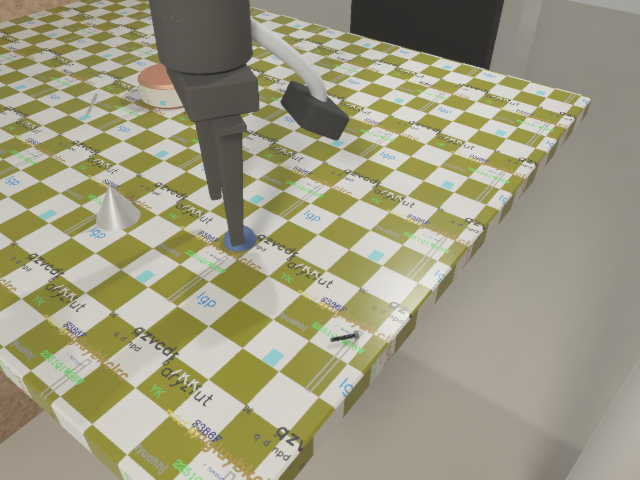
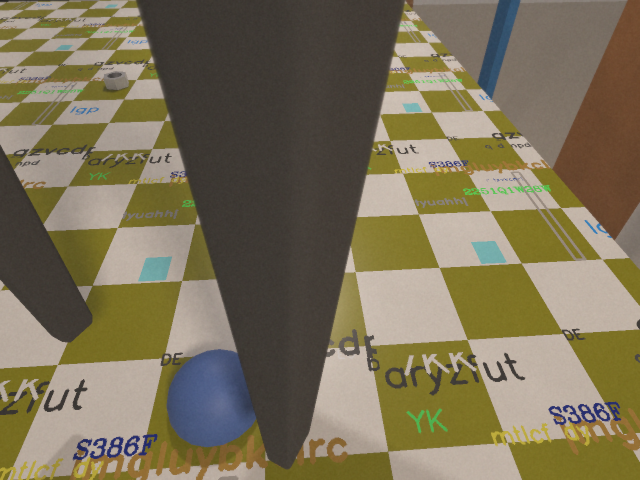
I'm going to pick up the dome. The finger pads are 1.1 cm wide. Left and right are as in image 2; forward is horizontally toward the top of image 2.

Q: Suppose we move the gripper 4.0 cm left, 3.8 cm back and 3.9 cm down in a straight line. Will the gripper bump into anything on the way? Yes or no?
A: Yes
